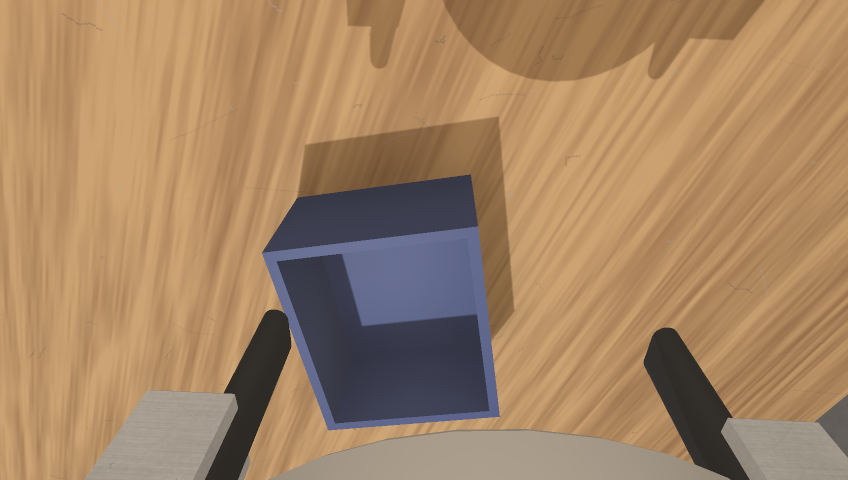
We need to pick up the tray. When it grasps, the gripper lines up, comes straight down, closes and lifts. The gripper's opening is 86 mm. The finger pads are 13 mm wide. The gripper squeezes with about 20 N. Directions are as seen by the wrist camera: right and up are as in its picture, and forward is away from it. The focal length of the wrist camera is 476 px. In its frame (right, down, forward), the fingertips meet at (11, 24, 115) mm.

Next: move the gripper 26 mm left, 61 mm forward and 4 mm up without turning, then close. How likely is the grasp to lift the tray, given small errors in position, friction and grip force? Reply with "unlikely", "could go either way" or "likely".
likely

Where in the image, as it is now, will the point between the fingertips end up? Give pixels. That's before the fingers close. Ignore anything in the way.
(382, 291)

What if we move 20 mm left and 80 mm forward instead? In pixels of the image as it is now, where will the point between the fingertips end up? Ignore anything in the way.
(400, 297)

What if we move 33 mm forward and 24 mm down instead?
(458, 390)

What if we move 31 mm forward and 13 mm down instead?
(458, 357)

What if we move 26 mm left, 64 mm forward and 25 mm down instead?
(383, 369)

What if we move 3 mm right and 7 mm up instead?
(479, 308)

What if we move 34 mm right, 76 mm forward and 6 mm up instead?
(535, 283)

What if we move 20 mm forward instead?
(461, 322)

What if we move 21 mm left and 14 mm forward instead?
(384, 326)
